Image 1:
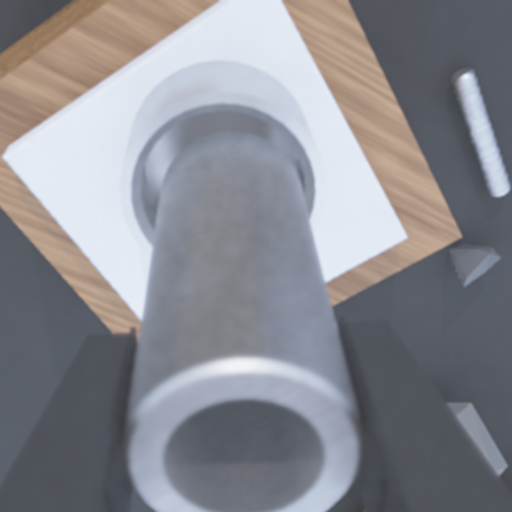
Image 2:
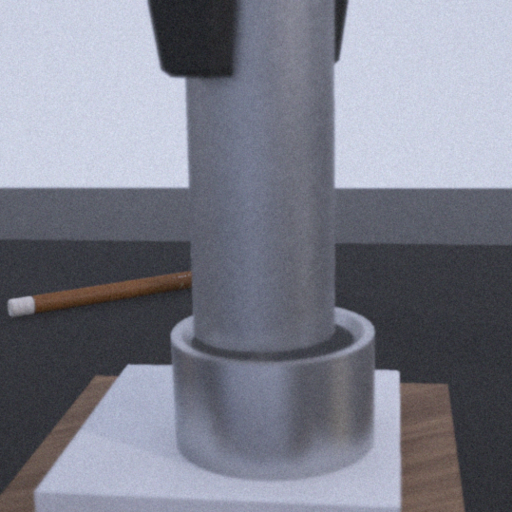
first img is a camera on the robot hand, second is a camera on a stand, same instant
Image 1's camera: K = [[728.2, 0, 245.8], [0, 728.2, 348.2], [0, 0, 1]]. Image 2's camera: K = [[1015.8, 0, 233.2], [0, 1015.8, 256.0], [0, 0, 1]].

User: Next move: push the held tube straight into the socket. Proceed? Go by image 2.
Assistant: Not yet. Move the held tube 2 mm right. Then slide it straight in.
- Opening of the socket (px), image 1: x=223, y=196
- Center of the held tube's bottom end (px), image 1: x=231, y=201
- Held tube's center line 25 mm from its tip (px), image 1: x=234, y=259
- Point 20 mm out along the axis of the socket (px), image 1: x=227, y=241
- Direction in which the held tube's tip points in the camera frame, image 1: [-0.04, -0.58, 0.82]
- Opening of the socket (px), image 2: x=272, y=330
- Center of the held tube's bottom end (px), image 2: x=264, y=329
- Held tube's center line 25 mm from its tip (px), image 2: x=262, y=210
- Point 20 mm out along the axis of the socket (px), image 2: x=269, y=236
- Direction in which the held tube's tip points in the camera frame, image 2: [0.02, 0.97, 0.23]
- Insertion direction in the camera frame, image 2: [0.03, 0.97, 0.24]
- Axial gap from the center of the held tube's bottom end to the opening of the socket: 0 mm
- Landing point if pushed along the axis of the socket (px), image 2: x=264, y=331
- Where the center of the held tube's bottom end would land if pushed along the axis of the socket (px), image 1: x=231, y=200
